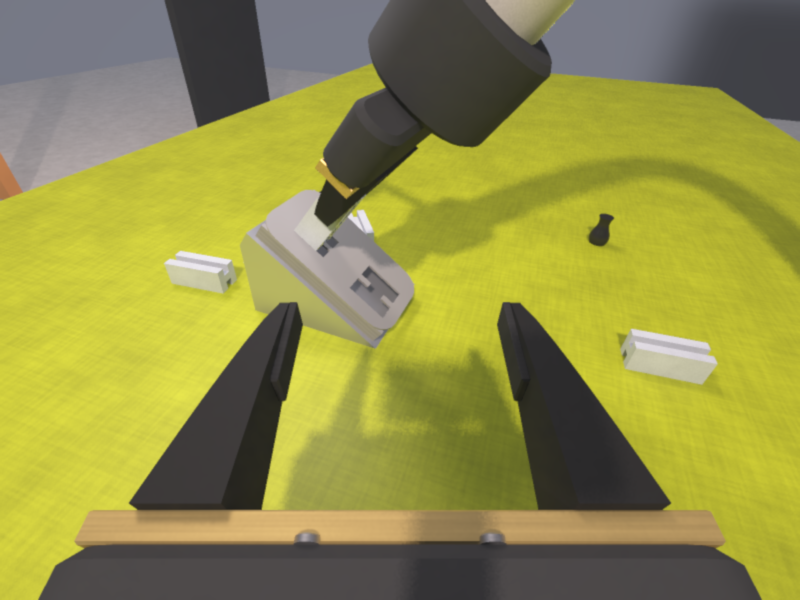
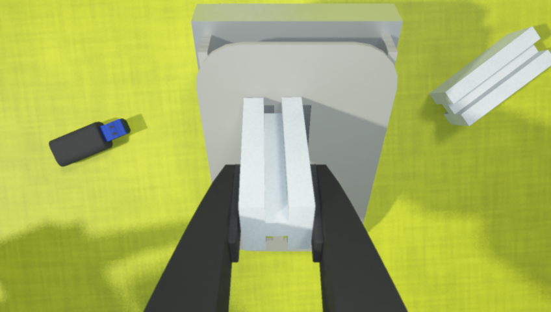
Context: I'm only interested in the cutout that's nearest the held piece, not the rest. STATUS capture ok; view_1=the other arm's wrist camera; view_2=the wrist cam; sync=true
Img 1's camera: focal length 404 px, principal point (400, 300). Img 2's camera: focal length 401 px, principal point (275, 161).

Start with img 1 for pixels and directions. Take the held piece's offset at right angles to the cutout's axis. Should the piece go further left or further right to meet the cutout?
right
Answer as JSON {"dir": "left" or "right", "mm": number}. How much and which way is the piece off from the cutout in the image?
{"dir": "left", "mm": 5.3}
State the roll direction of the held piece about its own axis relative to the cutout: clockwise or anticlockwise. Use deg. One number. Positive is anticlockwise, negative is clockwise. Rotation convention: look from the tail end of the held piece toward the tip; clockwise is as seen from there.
0
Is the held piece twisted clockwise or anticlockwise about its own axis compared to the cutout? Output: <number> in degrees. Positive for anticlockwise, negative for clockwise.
0
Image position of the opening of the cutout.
(319, 238)
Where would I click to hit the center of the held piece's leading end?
(312, 234)
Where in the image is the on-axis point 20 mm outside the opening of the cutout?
(332, 221)
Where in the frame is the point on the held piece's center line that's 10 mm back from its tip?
(319, 225)
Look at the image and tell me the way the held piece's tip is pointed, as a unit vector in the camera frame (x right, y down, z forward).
[-0.60, 0.49, 0.64]
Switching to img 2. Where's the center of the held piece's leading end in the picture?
(272, 120)
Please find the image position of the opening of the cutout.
(278, 130)
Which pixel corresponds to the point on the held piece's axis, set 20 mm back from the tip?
(274, 158)
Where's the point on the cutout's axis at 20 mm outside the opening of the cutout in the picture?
(279, 168)
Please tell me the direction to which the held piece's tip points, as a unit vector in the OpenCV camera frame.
[-0.03, -0.70, 0.71]
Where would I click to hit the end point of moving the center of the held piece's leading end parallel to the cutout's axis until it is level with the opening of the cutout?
(272, 119)
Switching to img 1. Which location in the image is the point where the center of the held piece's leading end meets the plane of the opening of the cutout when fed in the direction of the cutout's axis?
(312, 235)
